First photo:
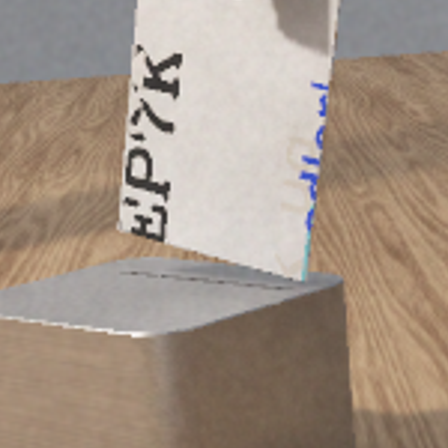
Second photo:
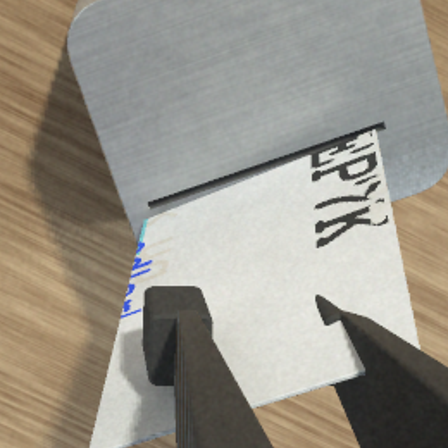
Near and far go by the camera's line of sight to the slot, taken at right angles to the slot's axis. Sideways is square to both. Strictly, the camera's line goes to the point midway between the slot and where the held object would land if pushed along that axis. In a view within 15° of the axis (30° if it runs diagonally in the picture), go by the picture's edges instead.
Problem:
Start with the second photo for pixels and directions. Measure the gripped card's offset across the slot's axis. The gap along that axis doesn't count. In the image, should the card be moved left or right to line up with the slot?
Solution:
Right
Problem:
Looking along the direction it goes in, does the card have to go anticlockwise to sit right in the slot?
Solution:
No
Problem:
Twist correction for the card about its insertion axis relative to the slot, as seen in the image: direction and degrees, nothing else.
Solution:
clockwise 6°
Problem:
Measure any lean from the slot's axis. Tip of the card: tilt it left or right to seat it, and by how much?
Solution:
Left by 10°
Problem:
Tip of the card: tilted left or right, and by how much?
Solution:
Right by 10°
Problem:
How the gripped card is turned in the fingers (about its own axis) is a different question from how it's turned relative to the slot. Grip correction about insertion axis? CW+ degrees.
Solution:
+28°
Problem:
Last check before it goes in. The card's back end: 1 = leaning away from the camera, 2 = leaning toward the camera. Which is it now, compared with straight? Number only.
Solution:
1
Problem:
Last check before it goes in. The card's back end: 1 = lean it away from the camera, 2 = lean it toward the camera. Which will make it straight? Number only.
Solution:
2
